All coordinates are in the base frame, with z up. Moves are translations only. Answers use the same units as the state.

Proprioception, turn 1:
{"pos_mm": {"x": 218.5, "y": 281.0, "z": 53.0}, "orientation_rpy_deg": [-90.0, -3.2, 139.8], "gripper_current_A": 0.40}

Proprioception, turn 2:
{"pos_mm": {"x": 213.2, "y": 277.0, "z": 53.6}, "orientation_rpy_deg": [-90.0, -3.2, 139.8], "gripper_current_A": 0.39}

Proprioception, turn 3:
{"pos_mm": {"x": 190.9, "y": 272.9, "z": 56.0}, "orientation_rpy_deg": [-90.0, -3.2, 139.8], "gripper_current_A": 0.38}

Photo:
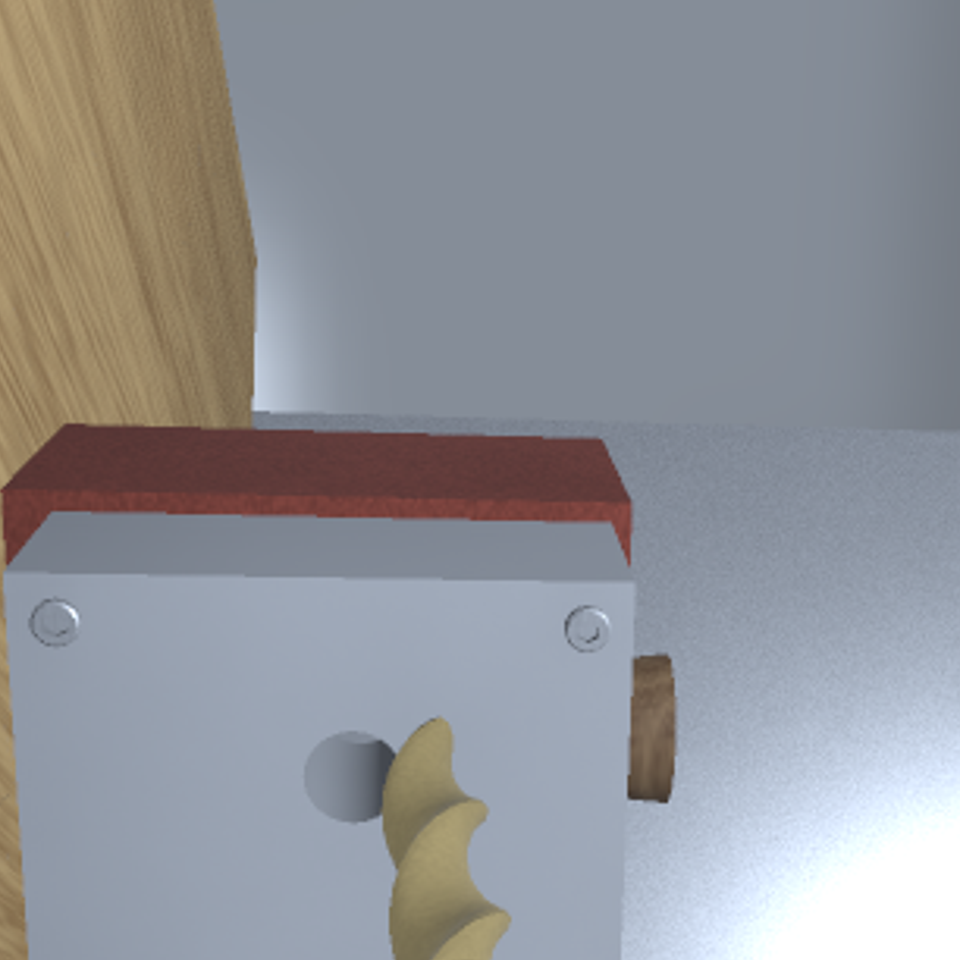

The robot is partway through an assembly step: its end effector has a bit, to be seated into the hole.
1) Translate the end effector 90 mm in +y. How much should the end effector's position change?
{"x": 0.0, "y": 90.0, "z": 0.0}
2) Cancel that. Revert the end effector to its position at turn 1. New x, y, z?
{"x": 218.5, "y": 281.0, "z": 53.0}
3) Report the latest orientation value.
[-90.0, -3.2, 139.8]
